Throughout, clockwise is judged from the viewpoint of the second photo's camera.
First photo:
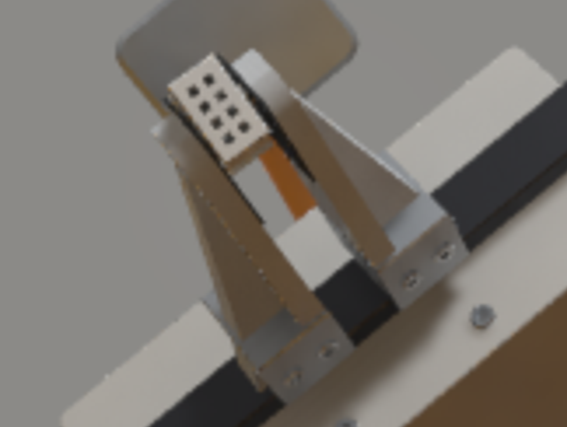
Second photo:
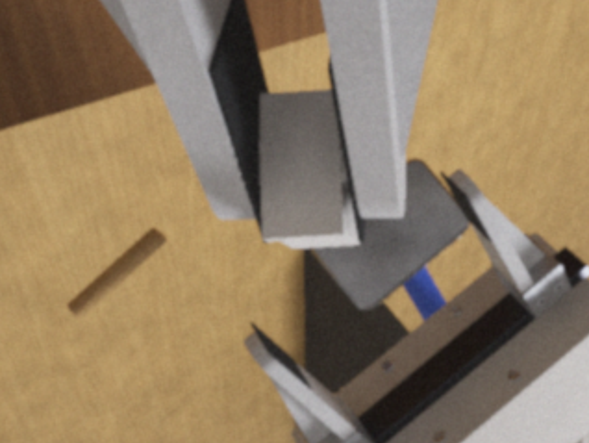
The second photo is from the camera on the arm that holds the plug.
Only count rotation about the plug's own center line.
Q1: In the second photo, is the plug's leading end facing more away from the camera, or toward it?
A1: away

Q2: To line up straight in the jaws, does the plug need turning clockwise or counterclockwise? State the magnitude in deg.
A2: 3 degrees clockwise
